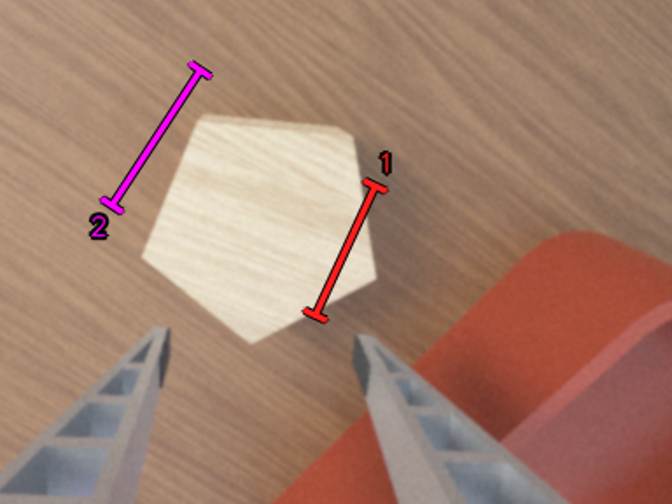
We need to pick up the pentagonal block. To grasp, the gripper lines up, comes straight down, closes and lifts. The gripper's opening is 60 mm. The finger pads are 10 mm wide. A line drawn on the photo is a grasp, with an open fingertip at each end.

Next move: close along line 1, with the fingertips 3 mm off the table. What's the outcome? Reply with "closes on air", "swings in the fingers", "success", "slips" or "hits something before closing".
slips
